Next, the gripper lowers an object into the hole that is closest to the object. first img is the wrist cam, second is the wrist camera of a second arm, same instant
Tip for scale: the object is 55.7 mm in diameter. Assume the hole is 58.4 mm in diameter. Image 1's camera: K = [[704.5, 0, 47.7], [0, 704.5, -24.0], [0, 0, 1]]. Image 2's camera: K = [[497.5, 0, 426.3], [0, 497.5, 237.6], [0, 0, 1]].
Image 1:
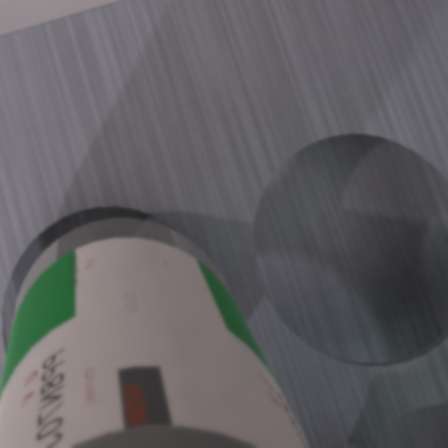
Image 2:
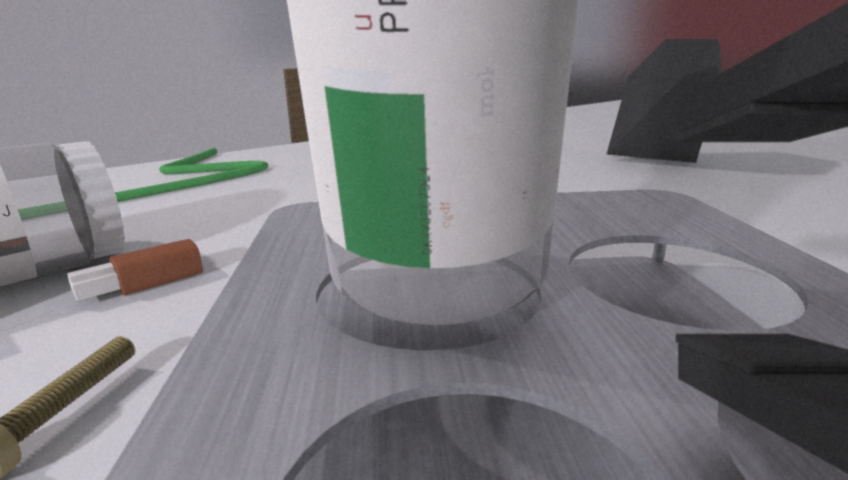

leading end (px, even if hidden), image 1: (123, 325)
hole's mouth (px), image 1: (112, 321)
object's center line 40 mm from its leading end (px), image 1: (137, 423)
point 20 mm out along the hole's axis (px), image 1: (116, 348)
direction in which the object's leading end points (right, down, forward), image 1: [0.04, 0.02, 1.00]
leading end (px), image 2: (438, 260)
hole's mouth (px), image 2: (428, 286)
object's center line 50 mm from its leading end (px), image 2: (433, 59)
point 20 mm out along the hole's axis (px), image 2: (427, 215)
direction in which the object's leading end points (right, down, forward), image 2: [0.03, 0.86, 0.50]
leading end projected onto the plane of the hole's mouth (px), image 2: (438, 285)
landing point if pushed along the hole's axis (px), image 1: (122, 317)
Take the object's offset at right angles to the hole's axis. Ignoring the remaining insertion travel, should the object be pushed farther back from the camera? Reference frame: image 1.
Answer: Yes.
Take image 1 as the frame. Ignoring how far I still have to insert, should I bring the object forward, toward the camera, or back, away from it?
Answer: I should bring it back.
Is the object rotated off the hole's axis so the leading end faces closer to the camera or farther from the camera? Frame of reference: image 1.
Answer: closer
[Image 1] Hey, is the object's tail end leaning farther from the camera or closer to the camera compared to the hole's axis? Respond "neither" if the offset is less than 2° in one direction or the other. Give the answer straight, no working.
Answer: farther
